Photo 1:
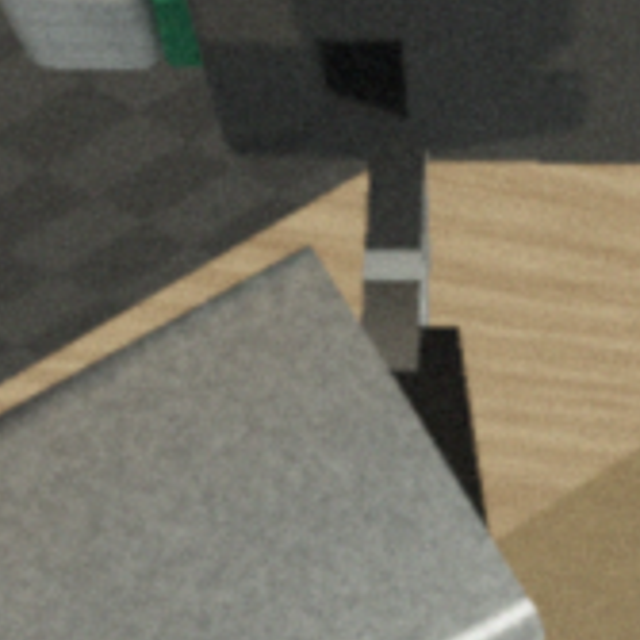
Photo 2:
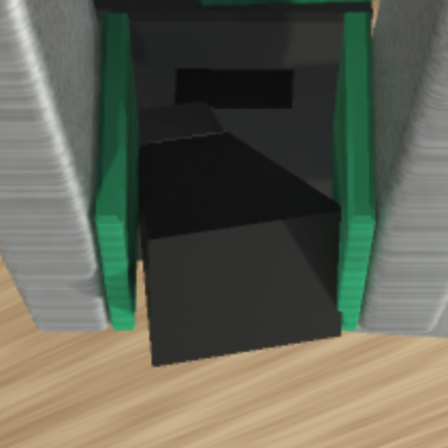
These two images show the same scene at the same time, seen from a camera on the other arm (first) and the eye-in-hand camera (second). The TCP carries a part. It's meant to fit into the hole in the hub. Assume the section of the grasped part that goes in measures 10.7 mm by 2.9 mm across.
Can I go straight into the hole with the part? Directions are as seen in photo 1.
No. Tilt the part's rear end 17 degrees to the far side, pivoting on its leading end. Shift the part 2 mm left and 8 mm to the near side. Then slide it straight in.
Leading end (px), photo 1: (401, 190)
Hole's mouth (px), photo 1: (361, 80)
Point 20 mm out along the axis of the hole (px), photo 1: (351, 469)
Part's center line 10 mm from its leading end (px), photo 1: (394, 354)
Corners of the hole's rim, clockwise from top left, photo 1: (311, 39), (402, 40), (407, 118), (323, 117)
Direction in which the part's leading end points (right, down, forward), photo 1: [0.03, -0.88, 0.48]
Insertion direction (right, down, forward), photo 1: [0.02, -0.98, 0.21]
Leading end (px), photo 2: (154, 119)
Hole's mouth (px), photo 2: (233, 88)
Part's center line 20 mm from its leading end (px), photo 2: (207, 215)
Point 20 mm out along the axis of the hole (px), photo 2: (232, 185)
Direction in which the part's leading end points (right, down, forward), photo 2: [-0.25, -0.61, 0.75]
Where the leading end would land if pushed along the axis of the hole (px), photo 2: (156, 104)
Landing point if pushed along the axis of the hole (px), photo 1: (402, 129)
